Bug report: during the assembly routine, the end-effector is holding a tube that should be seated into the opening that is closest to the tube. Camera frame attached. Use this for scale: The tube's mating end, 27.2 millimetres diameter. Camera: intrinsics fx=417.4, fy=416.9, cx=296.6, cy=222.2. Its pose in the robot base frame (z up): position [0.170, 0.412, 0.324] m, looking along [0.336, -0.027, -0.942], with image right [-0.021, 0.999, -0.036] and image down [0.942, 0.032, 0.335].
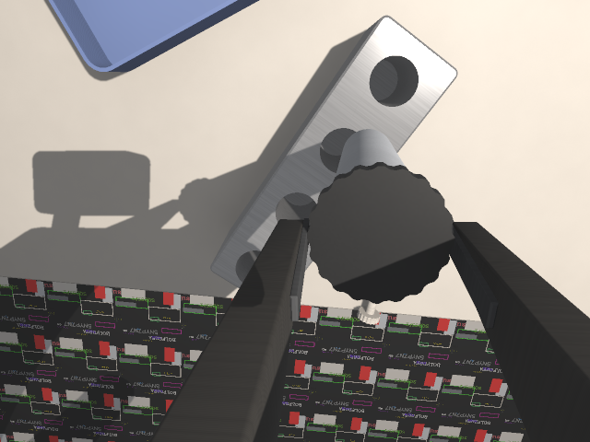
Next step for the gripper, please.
Tilt the tube's back end 6 deg to the right and 2 deg toward the bottom of the picture, pivoting on its tip. Move the tube 11.8 mm to the left and 2.9 mm toward the bottom of the picture. Then push it straight in.

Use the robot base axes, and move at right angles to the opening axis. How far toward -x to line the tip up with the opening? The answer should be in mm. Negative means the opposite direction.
-3.2

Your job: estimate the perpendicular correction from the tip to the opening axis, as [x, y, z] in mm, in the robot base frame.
[3.2, -11.7, 0.0]

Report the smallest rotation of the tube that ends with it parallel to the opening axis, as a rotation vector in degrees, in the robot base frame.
[-6, 2, 0]

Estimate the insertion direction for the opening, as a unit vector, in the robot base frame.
[0.00, 0.00, -1.00]
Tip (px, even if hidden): (367, 154)
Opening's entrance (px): (342, 151)
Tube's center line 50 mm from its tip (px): (369, 170)
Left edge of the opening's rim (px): (319, 151)
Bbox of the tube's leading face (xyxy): [345, 131, 390, 175]
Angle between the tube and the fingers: 8 deg
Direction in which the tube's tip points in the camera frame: [0.14, -0.30, 0.94]

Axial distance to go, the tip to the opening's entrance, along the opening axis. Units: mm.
Can't tell exactly when looking along the axis: roughly 6 to 33 mm. A look from the side would help.
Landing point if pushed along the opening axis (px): (362, 146)
